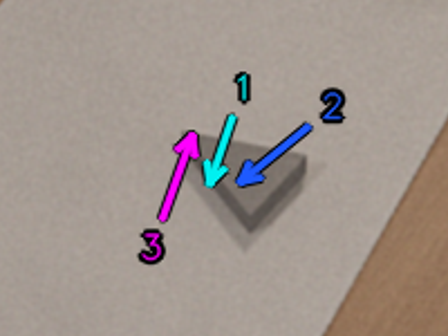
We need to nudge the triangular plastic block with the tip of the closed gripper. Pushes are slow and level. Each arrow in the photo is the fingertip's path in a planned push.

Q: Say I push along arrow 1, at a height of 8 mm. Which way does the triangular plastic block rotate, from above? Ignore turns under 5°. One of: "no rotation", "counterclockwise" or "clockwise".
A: counterclockwise

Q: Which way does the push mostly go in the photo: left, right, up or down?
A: down

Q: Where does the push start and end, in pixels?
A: From (232, 117) to (209, 183)
